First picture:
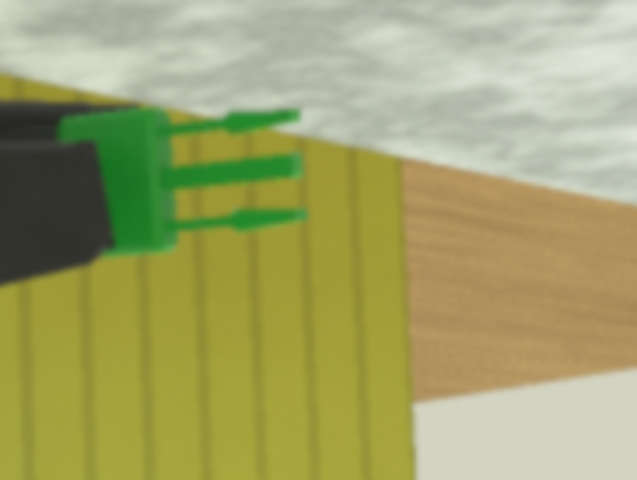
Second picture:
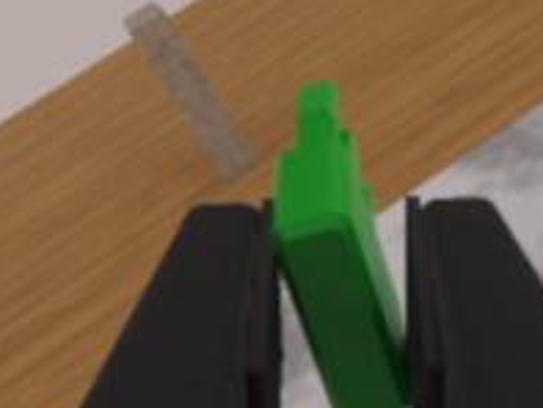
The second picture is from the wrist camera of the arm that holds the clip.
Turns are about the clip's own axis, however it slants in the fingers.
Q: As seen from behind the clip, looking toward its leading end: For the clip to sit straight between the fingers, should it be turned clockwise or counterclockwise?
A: clockwise
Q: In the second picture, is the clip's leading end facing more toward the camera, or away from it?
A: away
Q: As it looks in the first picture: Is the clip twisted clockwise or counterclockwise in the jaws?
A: clockwise
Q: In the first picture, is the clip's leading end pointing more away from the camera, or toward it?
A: toward
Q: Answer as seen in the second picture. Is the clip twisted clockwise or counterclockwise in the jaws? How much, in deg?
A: counterclockwise, 16 degrees
